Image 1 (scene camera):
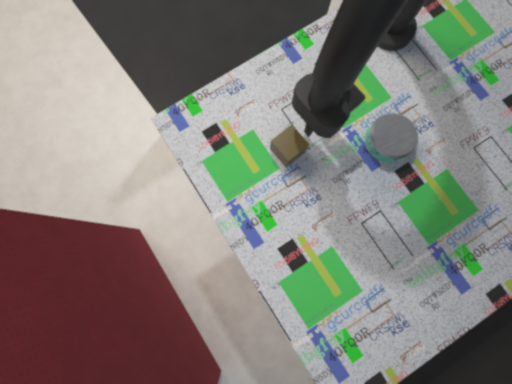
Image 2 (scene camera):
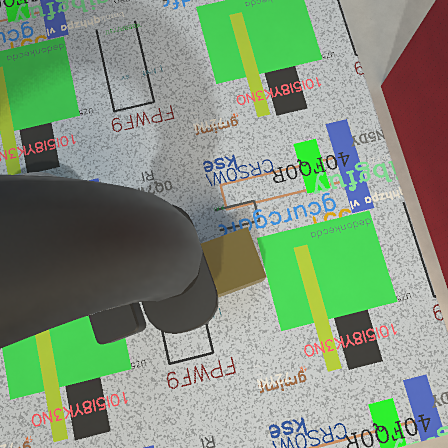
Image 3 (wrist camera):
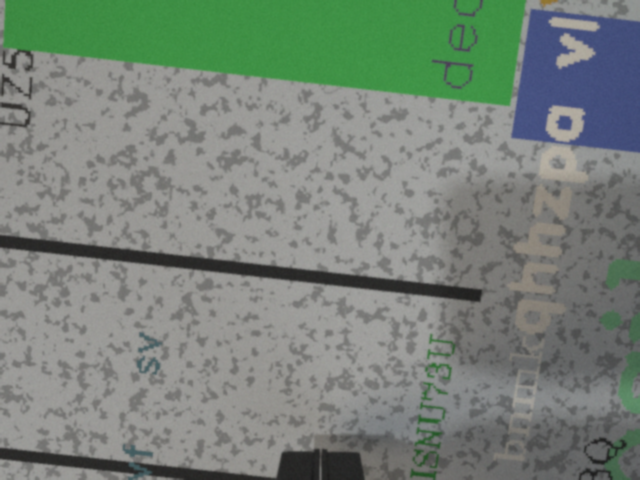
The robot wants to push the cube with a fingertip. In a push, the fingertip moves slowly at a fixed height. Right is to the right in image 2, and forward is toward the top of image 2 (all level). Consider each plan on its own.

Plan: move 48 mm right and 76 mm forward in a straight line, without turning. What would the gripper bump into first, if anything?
The cube

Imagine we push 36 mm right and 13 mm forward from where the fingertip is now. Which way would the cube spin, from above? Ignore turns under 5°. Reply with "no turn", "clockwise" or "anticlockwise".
no turn

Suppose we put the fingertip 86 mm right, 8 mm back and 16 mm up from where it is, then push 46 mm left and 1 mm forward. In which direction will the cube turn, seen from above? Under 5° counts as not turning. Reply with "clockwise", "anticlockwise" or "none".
clockwise

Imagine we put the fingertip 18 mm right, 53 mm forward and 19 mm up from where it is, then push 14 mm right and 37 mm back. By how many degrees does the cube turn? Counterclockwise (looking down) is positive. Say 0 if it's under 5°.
24

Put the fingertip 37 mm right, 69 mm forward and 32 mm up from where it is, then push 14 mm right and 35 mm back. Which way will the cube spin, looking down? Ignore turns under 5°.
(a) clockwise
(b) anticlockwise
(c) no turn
a

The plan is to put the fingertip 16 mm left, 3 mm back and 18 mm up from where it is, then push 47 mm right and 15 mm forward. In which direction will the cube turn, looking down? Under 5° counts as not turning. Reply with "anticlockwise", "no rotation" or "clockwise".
no rotation

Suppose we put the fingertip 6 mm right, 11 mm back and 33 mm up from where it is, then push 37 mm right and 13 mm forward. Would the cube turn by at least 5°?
Yes.

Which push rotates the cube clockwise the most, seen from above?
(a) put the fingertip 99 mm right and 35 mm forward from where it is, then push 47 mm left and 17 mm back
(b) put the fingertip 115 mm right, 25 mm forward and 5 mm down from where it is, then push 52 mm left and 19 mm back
(b)

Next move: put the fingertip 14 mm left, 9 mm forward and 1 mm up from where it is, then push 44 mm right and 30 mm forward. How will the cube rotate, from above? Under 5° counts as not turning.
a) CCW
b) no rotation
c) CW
c

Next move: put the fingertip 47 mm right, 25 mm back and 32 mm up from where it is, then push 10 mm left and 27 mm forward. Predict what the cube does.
It slides, and turns clockwise by about 15° (seen from above).
